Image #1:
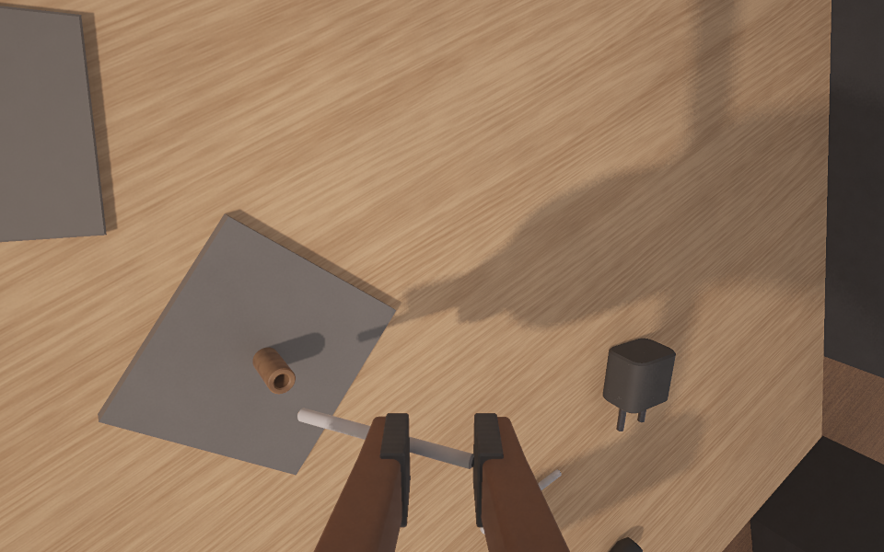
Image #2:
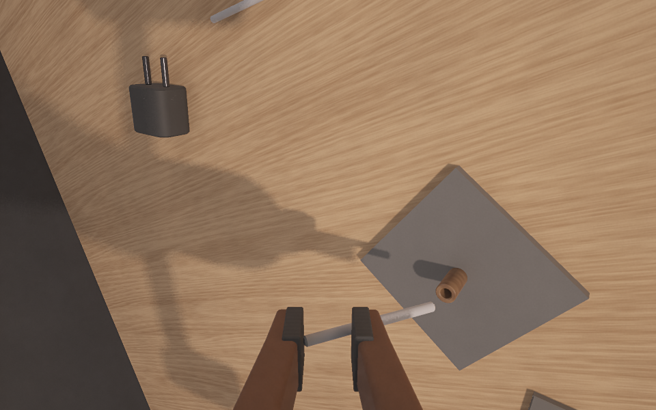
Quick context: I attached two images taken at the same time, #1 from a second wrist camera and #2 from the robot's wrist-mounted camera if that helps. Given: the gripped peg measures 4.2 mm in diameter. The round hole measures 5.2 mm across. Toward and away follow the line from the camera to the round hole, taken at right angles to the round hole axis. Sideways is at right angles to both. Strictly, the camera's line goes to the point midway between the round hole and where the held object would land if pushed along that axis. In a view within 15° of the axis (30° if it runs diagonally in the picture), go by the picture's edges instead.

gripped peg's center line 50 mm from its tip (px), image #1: (445, 454)
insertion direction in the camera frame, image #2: [0.55, -0.28, 0.78]
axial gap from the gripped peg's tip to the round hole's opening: 17 mm
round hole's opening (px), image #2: (445, 293)
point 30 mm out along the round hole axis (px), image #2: (421, 327)
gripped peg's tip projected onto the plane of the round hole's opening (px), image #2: (446, 288)
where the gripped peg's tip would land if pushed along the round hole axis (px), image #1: (282, 389)
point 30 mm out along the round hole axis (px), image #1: (314, 425)
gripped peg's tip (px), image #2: (433, 306)
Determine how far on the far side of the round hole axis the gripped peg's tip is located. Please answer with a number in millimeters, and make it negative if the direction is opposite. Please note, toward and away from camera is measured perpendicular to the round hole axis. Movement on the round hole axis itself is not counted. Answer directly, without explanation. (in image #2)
-3
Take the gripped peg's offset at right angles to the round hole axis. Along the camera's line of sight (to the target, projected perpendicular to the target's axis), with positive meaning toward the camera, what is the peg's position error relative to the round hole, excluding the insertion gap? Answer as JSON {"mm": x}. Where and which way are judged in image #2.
{"mm": 3}
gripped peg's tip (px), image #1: (300, 414)
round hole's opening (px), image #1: (282, 381)
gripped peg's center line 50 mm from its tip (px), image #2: (324, 335)
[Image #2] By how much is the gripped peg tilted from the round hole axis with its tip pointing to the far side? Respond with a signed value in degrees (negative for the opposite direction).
-15
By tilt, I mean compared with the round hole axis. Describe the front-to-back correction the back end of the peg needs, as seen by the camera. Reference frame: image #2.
Leaning toward the camera
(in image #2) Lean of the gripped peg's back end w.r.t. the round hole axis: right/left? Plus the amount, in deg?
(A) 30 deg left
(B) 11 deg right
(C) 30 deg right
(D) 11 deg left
A
